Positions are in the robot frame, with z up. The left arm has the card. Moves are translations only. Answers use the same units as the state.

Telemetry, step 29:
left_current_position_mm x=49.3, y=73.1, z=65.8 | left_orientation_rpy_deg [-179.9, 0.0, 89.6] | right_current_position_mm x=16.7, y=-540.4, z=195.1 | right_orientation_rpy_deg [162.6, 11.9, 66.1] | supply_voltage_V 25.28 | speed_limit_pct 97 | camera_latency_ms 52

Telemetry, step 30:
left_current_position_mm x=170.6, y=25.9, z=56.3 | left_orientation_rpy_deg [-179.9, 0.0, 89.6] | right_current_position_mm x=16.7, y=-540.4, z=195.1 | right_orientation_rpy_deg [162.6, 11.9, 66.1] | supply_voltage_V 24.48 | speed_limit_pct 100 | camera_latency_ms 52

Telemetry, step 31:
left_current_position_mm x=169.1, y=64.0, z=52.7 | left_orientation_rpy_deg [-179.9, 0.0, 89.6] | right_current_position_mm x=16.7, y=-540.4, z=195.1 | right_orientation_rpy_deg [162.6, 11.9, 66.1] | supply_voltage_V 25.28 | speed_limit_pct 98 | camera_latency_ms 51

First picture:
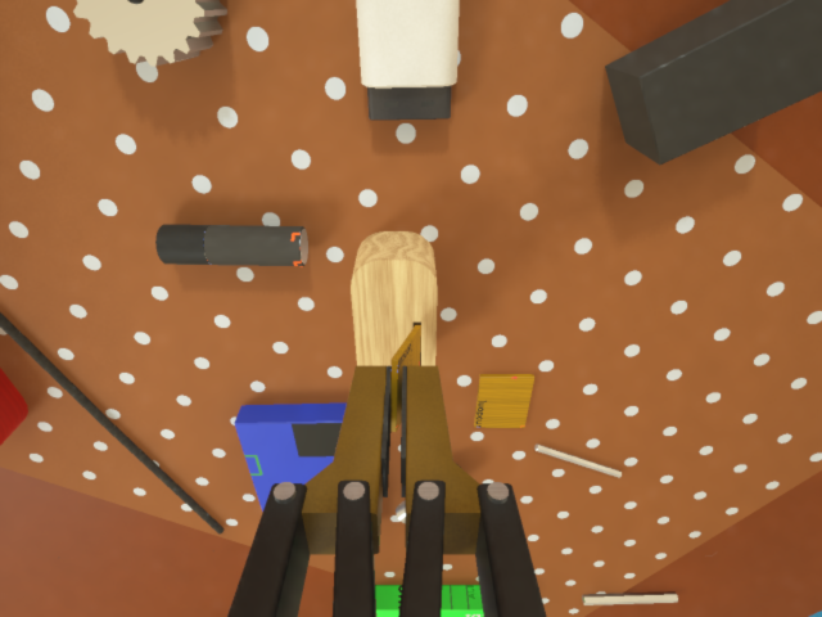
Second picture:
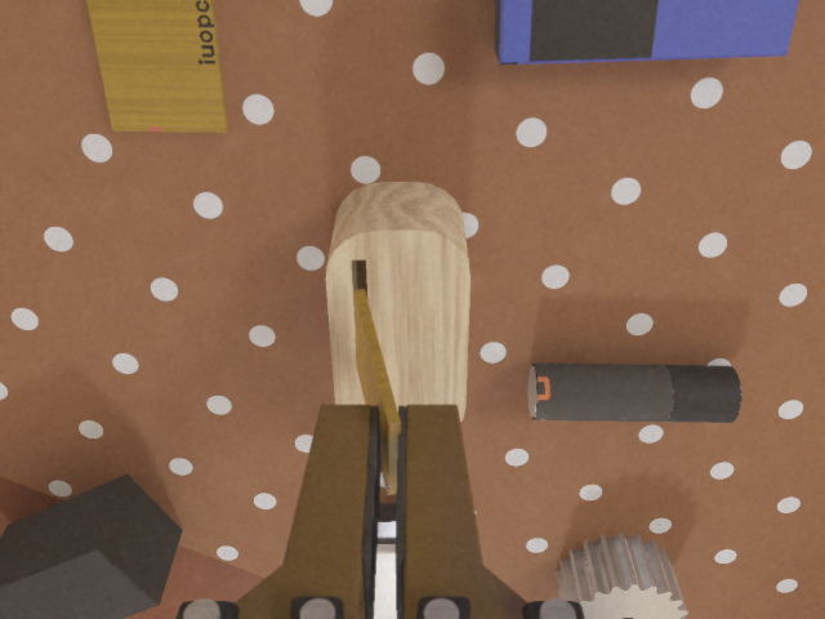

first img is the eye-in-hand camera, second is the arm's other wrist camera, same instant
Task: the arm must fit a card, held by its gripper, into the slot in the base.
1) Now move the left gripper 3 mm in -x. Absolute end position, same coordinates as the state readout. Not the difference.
x=166.1, y=64.0, z=52.7

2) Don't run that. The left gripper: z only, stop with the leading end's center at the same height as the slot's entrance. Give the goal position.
x=169.1, y=64.0, z=47.6
